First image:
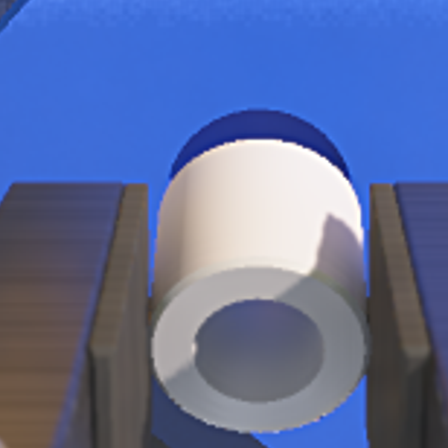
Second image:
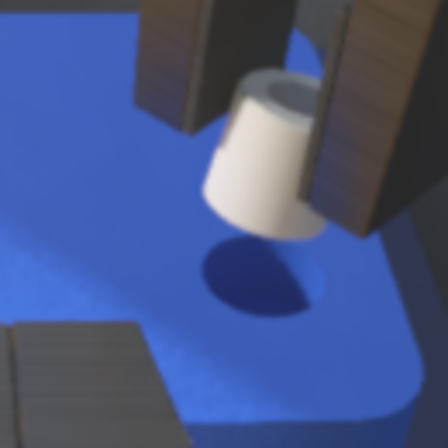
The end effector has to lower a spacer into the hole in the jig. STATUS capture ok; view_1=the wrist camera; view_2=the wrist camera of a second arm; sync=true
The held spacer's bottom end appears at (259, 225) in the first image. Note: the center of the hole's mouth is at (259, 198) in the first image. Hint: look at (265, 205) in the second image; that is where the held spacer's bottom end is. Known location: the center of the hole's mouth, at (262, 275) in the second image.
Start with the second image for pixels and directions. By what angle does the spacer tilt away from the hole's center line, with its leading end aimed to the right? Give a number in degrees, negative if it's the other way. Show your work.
Leading end at (265, 205)
10 mm back along its center line: (289, 136)
If it were straight, that would be at (277, 143)
The difference has a component of 10.2 px to the right
At about 8.28 px/mm, that's 10.2 / 8.28 = 1.2 mm
Its tail end leans asin(1.2 / 10) = 7° that way, so its leading end points to the left
Answer: -7
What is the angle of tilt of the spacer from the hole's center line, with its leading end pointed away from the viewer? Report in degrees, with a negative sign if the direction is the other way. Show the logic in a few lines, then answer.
Leading end at (265, 205)
10 mm back along its center line: (289, 136)
If it were straight, that would be at (277, 143)
The difference has a component of 10.0 px away from the viewer
At about 4.95 px/mm, that's 10.0 / 4.95 = 2.0 mm
Its tail end leans asin(2.0 / 10) = 12° that way, so its leading end points toward the viewer
Answer: -12
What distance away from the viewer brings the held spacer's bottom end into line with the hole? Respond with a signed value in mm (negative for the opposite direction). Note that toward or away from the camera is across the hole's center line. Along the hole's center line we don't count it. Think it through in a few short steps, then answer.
The second image: leading end at (265, 205), hole at (262, 275)
The first image: leading end at (259, 225), hole at (259, 198)
Let g be the gap along the axis, d the offset away from the second image's camera, and s the offset to the right in the second image
s ≈ -1.4 mm
In the second image it looks 8.7 mm out along the axis: 0.75 g + 0.66 d = 8.7
In the first image it looks 2.1 mm out along the axis: 0.35 g + 0.81 d + 0.47 s = 2.1
Solving: g = 13.9 mm, d = -2.6 mm
Answer: +2.6
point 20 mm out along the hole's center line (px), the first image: (259, 291)
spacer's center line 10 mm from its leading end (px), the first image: (259, 304)
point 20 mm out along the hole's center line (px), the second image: (287, 156)
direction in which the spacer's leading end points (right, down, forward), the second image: [-0.21, 0.83, 0.51]
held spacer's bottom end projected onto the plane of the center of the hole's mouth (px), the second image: (249, 285)
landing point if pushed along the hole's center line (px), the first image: (259, 167)
